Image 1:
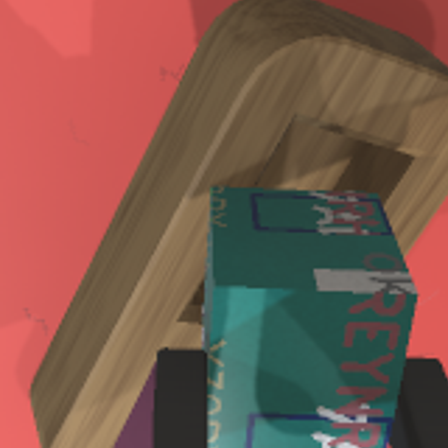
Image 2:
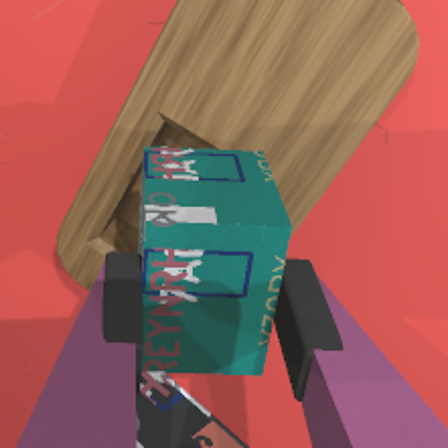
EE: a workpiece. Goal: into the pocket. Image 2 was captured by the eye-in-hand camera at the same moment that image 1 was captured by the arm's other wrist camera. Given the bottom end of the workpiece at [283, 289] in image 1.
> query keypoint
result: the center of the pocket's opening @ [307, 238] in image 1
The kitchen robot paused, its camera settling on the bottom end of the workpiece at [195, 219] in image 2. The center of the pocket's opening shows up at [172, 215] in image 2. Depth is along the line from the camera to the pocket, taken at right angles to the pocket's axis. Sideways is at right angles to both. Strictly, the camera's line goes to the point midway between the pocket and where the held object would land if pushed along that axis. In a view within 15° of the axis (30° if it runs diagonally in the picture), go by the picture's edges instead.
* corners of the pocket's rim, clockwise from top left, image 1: [299, 128], [423, 163], [313, 329], [193, 312]
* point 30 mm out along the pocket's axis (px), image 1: [411, 389]
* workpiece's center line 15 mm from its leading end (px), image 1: [293, 356]
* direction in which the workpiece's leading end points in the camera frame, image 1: [0.01, -0.45, 0.89]
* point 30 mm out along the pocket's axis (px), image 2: [125, 289]
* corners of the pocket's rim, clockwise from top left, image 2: [161, 123], [260, 185], [183, 299], [95, 241]
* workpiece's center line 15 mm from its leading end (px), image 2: [203, 269]
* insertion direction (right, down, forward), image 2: [0.33, -0.29, 0.90]
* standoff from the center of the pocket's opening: 0.006 m
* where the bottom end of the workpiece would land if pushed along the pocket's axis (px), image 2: [202, 207]
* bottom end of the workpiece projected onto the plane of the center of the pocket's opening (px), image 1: [266, 262]

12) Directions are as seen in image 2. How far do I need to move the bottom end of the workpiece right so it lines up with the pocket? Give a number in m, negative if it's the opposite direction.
-0.005

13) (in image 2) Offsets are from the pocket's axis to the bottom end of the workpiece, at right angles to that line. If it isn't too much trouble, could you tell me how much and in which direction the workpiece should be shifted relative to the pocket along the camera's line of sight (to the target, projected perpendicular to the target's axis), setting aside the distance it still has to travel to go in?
5 mm away from the camera

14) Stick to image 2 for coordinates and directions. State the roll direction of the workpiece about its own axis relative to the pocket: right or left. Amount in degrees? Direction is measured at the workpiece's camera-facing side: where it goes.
23° left

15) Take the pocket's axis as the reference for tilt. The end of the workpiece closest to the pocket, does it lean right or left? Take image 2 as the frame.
It leans left.

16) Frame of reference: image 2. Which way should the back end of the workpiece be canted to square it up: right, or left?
It should be canted left.
